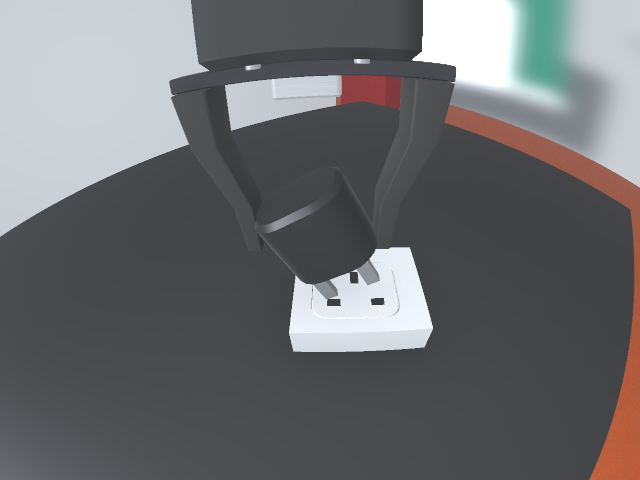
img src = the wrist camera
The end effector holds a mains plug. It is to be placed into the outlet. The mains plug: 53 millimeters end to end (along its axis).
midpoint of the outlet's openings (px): [354, 288]
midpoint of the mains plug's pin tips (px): [351, 273]
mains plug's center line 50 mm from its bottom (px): [297, 199]
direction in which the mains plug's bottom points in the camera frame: [0.50, 0.67, 0.55]
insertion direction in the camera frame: [0.04, 0.78, 0.63]
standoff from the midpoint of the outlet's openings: 8.8 mm
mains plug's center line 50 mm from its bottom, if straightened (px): [354, 185]
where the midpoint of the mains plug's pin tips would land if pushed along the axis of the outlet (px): [351, 285]
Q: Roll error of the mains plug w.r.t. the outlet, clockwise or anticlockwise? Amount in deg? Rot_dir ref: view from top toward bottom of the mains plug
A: 0°
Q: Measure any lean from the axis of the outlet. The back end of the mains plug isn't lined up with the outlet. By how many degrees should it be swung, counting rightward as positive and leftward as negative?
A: +27°
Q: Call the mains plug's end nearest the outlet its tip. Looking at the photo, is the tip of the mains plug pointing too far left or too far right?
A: It's pointing too far right.
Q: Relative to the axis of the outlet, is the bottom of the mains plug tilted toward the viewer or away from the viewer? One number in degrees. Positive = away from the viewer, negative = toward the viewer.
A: 4
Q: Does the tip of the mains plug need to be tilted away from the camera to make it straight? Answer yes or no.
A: no
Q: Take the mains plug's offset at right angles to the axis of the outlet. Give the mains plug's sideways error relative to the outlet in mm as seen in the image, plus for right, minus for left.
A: -2.1 mm
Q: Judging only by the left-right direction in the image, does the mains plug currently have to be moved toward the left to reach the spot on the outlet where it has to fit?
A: No
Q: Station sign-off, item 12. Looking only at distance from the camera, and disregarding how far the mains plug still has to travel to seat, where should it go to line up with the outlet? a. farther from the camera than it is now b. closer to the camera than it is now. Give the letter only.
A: b
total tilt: 27°
